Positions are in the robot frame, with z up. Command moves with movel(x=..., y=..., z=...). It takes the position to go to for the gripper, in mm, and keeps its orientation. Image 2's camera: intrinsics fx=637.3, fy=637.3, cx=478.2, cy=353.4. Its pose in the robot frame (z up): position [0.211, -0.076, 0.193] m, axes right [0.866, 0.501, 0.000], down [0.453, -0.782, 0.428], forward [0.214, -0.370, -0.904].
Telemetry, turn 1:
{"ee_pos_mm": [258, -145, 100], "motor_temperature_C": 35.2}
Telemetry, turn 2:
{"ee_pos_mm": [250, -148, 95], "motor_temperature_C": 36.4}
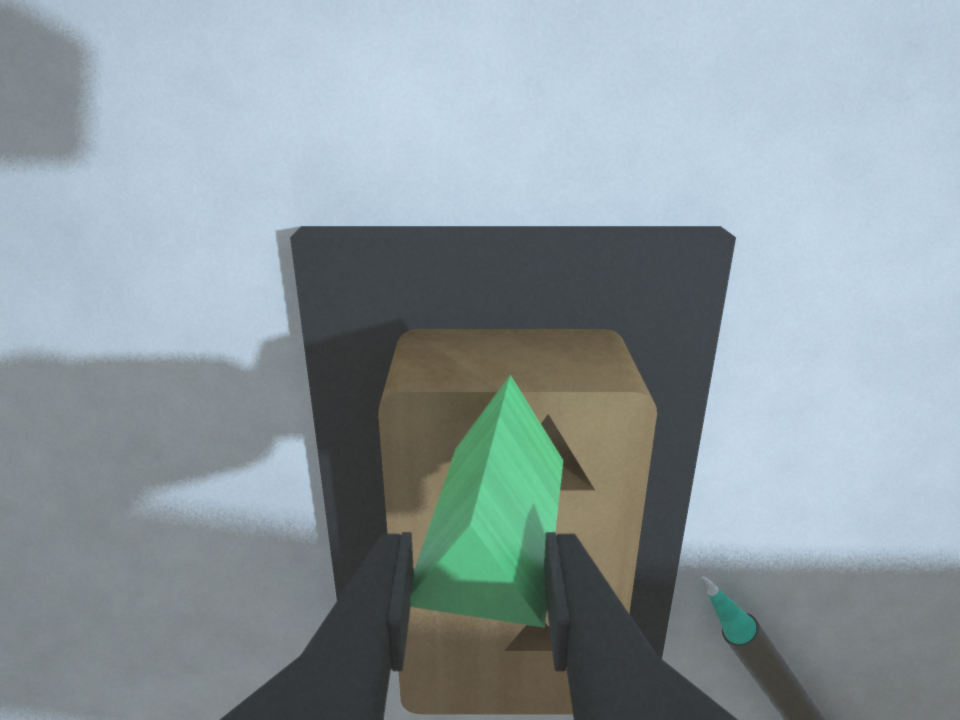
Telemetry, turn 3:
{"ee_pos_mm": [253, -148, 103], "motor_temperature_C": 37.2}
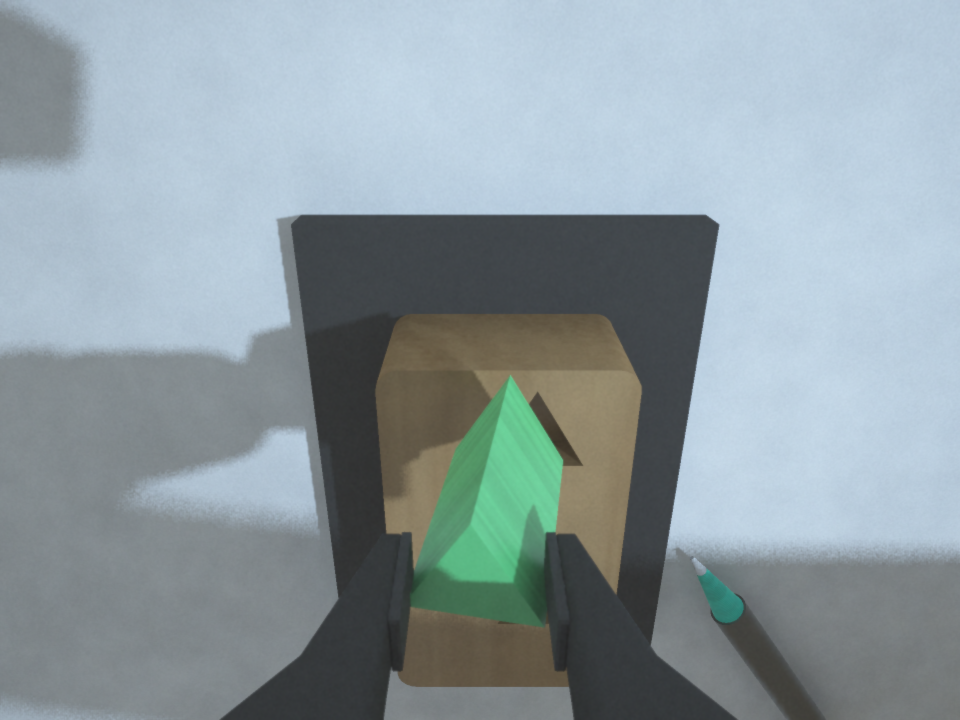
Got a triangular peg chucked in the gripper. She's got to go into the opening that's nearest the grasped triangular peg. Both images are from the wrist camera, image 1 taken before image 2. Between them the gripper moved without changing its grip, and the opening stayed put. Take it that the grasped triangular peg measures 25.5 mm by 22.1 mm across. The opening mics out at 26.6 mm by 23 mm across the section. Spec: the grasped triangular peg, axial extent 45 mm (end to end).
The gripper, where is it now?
[253, -148, 103]
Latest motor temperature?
37.2 C
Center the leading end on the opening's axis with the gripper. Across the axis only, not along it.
movel(x=268, y=-157, z=103)
